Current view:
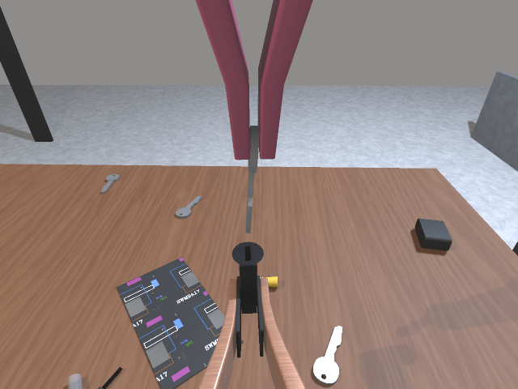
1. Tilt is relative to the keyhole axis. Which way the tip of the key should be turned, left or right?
It should be turned to the right.

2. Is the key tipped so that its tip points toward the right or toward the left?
Its tip points toward the left.

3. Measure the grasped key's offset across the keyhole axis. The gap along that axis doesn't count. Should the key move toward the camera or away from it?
toward

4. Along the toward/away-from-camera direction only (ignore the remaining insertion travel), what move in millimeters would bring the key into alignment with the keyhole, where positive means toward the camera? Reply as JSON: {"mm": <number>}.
{"mm": 14.0}

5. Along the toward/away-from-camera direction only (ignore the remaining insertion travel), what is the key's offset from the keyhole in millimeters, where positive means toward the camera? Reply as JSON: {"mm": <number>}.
{"mm": -14.0}

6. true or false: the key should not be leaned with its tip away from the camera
false
